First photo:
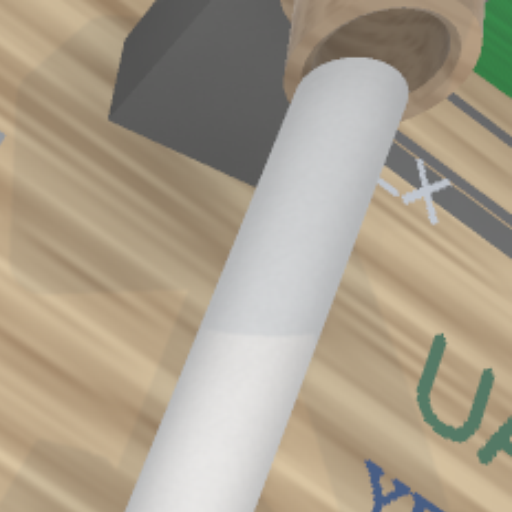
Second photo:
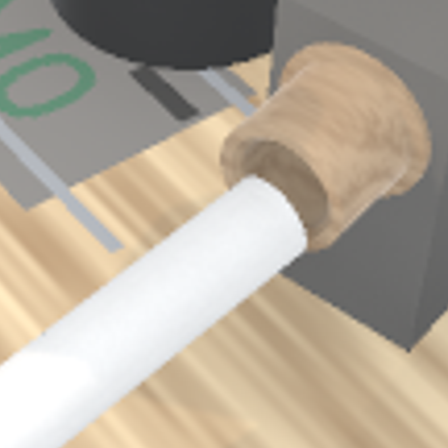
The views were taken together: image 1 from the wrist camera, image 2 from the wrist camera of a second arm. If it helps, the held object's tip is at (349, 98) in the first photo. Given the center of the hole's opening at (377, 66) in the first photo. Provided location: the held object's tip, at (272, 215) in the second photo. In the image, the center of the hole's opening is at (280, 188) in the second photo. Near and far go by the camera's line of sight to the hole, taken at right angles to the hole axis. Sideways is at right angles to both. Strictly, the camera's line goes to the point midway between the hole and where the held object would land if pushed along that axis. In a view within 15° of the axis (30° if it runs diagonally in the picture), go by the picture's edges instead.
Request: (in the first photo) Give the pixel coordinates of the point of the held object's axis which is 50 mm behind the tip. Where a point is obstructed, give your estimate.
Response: (203, 473)
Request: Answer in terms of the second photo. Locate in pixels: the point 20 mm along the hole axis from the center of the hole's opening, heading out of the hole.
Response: (179, 283)
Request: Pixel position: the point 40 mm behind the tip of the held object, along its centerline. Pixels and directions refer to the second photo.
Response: (25, 409)
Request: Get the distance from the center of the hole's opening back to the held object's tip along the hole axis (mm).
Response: 1.2 mm
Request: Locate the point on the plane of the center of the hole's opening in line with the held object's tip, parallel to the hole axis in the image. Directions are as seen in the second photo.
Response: (278, 210)
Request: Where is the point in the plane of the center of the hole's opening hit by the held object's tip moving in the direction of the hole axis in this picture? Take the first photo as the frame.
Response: (350, 90)
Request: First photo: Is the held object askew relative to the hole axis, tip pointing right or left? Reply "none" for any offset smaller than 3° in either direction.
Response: right
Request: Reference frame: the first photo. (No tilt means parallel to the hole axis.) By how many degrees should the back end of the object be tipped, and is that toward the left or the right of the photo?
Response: 11°, toward the right.
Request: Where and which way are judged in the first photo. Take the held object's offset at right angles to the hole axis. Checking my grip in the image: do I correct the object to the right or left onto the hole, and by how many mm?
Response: Right, 2.4 mm
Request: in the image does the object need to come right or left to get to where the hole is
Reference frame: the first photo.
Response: right
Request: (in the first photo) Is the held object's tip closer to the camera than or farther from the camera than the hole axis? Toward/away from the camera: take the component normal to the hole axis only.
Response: farther
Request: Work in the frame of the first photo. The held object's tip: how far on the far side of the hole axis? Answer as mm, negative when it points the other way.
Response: 2.8
